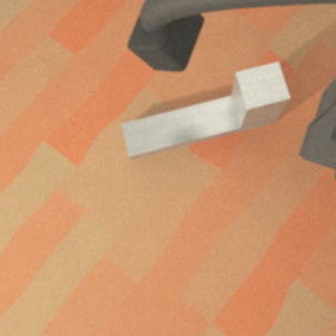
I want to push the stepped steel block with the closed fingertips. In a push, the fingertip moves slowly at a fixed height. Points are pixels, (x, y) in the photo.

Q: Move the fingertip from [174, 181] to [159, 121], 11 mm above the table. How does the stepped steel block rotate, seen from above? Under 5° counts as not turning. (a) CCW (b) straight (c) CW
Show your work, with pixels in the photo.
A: In the photo, it goes mostly up.
The center of mass is at [225, 111]. Projected to the push's height, it's at [224, 116].
The push's line passes left of the center of mass.
Pushing up, left of the center of mass, turns it clockwise.
Answer: c
